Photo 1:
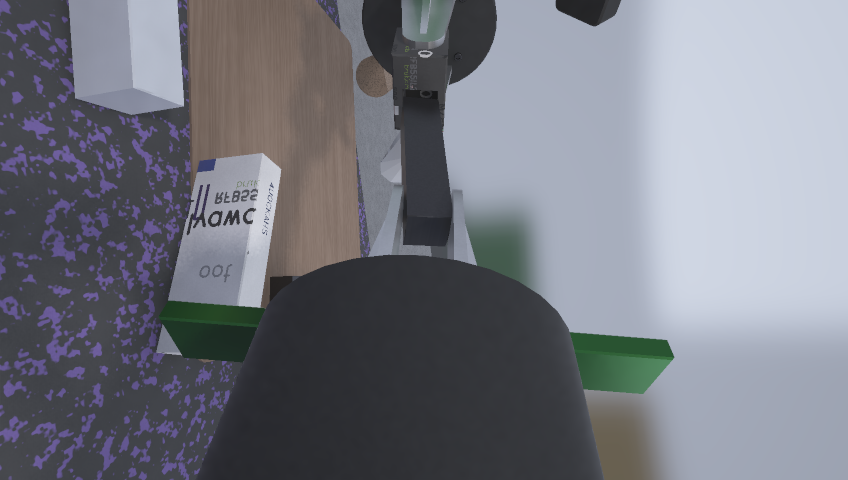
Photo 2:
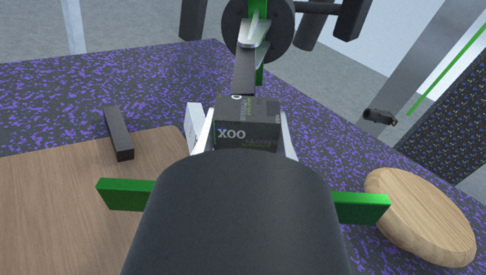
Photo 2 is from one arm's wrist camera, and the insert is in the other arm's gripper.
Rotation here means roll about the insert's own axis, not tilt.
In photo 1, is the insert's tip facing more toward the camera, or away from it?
away

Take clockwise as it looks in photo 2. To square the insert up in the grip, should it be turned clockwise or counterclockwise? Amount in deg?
clockwise, 4°

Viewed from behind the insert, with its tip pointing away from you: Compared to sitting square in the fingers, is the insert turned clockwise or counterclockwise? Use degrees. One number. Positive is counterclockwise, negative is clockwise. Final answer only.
-4
